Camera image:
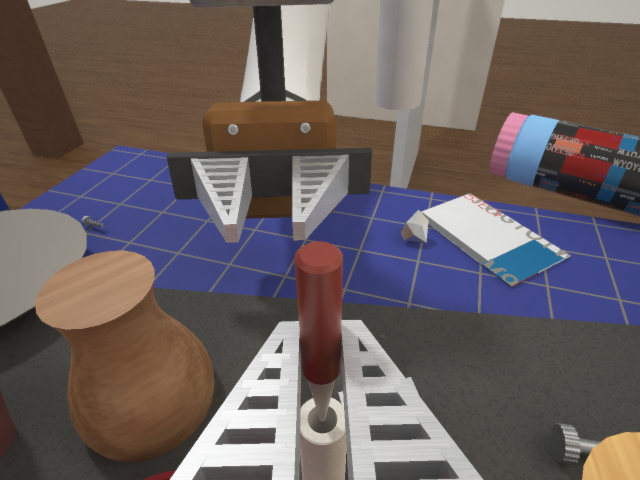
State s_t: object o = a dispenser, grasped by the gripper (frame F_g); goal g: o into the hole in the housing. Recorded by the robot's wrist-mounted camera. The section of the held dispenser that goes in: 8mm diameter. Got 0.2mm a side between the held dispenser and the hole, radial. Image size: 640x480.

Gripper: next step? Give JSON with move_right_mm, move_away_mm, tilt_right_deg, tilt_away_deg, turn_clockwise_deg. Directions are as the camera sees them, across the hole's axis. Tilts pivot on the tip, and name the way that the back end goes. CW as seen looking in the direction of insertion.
{"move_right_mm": 0.0, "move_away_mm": 0.2, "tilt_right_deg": 0, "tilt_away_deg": 0, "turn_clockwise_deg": 0}

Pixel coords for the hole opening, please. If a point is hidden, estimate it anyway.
(322, 418)

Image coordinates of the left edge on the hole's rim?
(307, 419)

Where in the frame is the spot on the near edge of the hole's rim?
(322, 433)

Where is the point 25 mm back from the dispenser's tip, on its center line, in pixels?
(321, 366)

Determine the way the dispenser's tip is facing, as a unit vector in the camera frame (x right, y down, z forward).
[0.01, 0.79, 0.62]

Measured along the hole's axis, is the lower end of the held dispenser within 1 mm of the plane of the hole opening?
yes

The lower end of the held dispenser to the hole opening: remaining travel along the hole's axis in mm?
0.2 mm

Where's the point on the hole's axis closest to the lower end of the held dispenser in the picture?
(322, 418)

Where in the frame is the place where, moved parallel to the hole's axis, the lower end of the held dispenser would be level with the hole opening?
(322, 419)

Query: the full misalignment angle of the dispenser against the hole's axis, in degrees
0.1
